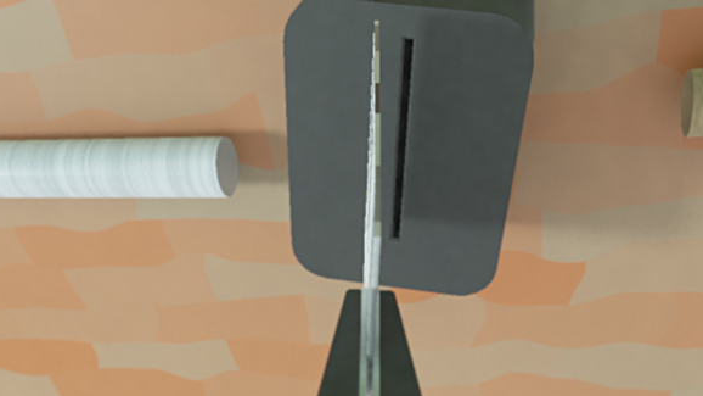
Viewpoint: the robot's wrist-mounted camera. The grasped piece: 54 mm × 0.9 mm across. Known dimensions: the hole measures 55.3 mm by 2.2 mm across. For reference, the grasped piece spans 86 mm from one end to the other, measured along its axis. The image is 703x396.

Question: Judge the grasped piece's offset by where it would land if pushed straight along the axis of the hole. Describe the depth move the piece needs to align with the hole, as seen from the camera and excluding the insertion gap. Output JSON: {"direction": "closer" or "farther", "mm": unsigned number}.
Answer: {"direction": "farther", "mm": 4.3}
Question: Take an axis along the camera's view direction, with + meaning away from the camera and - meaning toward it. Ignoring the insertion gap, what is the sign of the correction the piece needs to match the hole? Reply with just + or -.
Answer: +
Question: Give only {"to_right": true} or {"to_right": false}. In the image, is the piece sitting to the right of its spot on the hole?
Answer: {"to_right": false}
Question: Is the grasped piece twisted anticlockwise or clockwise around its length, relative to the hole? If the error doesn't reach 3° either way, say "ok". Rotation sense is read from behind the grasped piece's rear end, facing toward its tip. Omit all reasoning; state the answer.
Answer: ok
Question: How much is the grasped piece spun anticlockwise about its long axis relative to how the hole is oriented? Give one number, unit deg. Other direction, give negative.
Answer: -1
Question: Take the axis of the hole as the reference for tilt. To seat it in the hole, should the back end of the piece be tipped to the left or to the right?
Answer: left
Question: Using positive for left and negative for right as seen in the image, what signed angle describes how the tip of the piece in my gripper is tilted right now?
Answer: 10°
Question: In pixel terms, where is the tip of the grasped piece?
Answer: [371, 133]
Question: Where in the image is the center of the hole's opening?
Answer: [401, 149]
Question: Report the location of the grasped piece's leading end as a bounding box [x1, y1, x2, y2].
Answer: [365, 26, 378, 222]
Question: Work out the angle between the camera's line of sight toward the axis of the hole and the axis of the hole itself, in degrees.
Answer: 27
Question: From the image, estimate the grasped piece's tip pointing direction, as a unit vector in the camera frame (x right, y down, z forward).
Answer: [0.00, -0.66, 0.76]
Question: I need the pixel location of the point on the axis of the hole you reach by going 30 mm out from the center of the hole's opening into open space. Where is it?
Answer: [382, 207]
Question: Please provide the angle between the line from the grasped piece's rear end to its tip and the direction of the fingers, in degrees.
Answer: 0
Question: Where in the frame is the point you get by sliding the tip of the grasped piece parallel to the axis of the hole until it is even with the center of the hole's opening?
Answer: [375, 122]
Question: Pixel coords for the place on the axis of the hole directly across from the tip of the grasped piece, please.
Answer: [397, 160]
